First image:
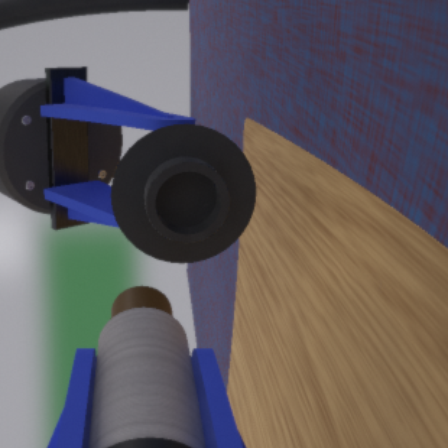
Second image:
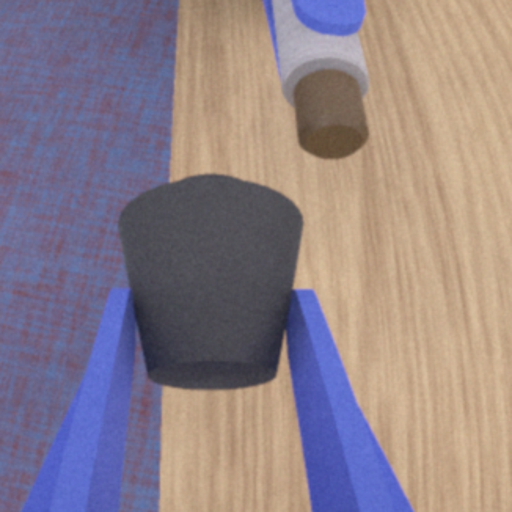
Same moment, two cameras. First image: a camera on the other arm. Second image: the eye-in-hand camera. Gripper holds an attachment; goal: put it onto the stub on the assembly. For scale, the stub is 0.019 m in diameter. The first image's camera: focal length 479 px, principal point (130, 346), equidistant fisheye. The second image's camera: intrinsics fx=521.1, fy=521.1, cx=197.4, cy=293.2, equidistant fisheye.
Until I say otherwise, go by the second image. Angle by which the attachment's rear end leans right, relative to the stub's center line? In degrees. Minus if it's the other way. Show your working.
Leading end at (210, 201)
30 mm back along its center line: (211, 307)
If it were straight, that would be at (208, 308)
The difference has a component of 3.7 px right
At about 4.11 px/mm, that's 3.7 / 4.11 = 0.9 mm
Its rear end leans asin(0.9 / 30) = 2° that way, so its leading end points left
So: +2

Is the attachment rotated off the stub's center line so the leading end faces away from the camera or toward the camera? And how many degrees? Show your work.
If it were straight, the attachment would be seen about 59° from end-on
It's seen about 58° from end-on
Its rear end leans 59 - 58 = 1° toward the camera, so its leading end points away from the camera
So: Away, 1 deg

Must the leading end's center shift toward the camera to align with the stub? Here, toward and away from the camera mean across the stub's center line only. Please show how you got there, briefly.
The second image: leading end at (210, 201), stub at (334, 142)
The first image: leading end at (188, 203), stub at (141, 309)
Let g be the gap along the axis, d the offset away from the second image's camera, and s the offset to the right in the second image
s ≈ -33.3 mm
In the second image it looks 11.1 mm out along the axis: 0.8 g + 0.6 d + 0.09 s = 11.1
In the first image it looks 15.8 mm across the axis (right is positive): 0.98 d - 0.21 s = 15.8
Solving: g = 10.9 mm, d = 9.0 mm
So: Yes
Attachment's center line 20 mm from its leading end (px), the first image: (180, 188)
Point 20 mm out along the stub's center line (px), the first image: (140, 281)
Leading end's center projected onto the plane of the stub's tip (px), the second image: (211, 167)
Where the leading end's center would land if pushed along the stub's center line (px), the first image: (192, 215)
